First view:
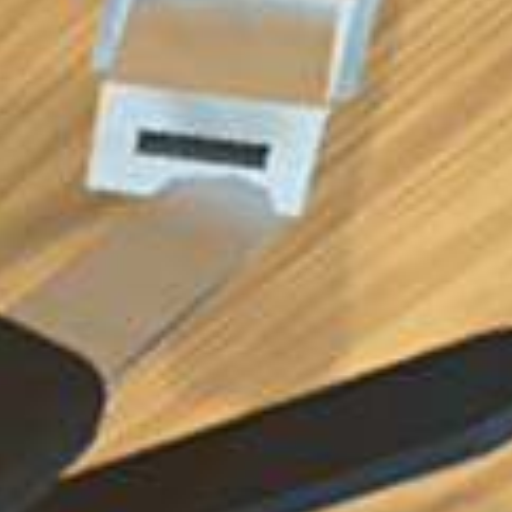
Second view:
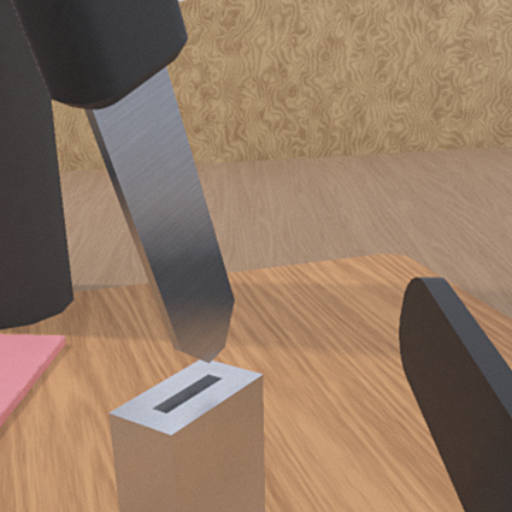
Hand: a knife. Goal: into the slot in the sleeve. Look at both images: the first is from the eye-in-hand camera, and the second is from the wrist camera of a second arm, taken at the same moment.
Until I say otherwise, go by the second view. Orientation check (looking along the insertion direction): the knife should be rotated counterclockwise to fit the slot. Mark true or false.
True
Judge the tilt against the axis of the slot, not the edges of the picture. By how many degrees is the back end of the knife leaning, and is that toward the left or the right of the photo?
12°, toward the left.
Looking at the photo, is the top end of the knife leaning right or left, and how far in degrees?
Left, 12°
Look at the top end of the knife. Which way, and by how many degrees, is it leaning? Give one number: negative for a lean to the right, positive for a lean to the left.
+12°
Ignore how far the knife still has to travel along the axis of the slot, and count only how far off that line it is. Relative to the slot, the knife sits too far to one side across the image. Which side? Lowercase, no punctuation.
right
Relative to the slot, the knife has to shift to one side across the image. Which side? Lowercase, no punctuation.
left
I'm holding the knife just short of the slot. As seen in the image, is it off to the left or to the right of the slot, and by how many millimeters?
To the right, 5.5 mm
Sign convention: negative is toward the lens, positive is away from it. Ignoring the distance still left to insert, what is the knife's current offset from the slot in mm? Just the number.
4.8
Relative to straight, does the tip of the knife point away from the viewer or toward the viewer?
away
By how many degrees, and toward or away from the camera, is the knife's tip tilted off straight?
17 degrees, away from the camera.
